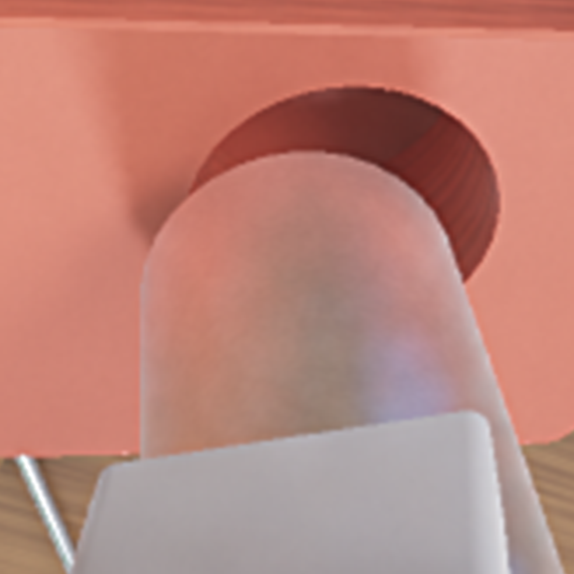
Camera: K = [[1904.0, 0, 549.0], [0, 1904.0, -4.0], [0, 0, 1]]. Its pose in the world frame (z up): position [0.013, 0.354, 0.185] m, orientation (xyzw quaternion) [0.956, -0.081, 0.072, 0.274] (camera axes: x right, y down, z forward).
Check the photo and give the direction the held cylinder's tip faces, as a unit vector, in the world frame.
[-0.05, -0.21, -0.98]

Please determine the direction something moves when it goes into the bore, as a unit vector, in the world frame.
[0.00, 0.00, -1.00]

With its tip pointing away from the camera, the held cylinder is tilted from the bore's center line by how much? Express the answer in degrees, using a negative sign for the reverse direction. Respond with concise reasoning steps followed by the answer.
Tip at (300, 297)
20 mm back along its center line: (319, 406)
If it were straight, that would be at (316, 447)
The difference has a component of 36.2 px closer to the camera
At about 8.64 px/mm, that's 36.2 / 8.64 = 4.2 mm
Its rear end leans asin(4.2 / 20) = 12° that way, so its tip points farther from the camera
=> 12

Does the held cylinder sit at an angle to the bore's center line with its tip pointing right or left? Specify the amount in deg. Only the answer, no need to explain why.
left, 2°

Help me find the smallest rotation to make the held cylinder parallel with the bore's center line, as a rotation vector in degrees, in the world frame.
[12, -3, 0]

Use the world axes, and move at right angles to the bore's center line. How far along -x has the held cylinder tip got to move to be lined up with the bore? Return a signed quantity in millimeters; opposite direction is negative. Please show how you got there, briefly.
Move right ≈ 5.3 mm, along [1.00, -0.08, 0.00]
Move farther from the camera ≈ 0.0 mm, along [-0.08, -1.00, 0.00]
x: 5.3 × 1.0 + 0.0 × -0.08 = 5.3 mm
=> -5.3

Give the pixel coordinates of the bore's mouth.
(345, 217)

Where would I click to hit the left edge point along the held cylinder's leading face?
(141, 323)

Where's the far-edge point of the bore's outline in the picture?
(359, 336)

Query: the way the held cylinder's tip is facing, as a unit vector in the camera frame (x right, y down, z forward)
[-0.20, -0.32, 0.93]

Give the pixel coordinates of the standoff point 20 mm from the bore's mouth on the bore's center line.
(365, 351)

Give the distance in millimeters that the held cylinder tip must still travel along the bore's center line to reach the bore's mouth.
11.2 mm

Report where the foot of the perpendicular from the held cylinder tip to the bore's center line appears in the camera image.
(355, 289)

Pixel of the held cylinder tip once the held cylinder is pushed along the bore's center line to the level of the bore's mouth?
(292, 224)
